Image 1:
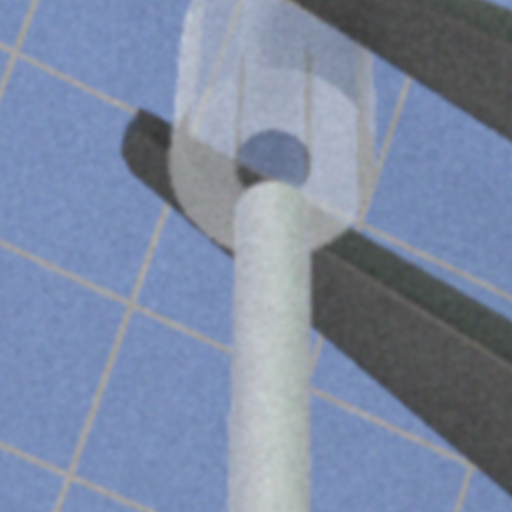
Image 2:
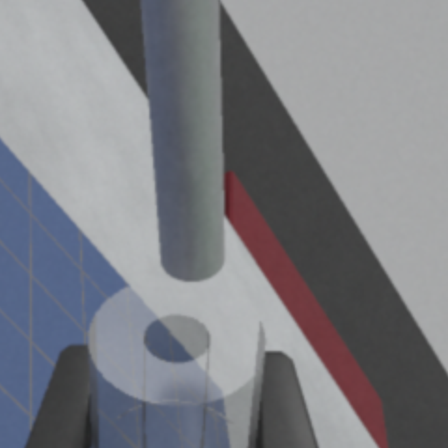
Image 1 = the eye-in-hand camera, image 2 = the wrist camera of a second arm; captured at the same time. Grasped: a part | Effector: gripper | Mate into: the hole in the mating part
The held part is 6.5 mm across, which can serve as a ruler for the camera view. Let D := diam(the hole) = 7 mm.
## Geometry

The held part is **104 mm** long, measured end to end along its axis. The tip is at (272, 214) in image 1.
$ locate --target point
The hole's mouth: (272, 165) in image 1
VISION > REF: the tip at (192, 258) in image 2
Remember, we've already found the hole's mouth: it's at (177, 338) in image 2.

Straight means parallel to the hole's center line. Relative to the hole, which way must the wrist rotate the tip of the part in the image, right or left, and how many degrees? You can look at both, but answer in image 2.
Left, 4 degrees

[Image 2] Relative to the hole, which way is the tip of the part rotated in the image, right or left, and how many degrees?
Right, 4 degrees

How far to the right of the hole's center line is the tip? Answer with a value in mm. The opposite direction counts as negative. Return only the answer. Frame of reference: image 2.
1

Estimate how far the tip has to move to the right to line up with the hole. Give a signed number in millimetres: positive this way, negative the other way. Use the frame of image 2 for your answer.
-1

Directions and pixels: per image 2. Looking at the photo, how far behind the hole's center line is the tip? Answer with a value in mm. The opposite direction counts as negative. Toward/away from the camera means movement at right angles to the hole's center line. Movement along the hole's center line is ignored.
1

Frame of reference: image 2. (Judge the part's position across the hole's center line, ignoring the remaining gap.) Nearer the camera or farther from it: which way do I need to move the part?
Nearer the camera.

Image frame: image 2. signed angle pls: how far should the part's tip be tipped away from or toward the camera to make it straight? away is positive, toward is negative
-3°

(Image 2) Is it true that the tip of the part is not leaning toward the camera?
Yes
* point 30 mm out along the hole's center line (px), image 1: (266, 347)
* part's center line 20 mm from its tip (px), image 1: (271, 357)
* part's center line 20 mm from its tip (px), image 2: (184, 103)
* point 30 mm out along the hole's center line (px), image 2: (185, 109)
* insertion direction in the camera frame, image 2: [-0.01, 0.69, 0.73]
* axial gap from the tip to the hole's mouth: 11 mm
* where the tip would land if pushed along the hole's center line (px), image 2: (189, 334)
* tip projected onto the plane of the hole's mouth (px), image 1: (274, 150)

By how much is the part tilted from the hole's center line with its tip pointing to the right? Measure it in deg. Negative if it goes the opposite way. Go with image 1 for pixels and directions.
-1

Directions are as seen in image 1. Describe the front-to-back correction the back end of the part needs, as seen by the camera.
Leaning toward the camera

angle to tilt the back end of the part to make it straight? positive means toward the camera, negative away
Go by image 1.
+5°
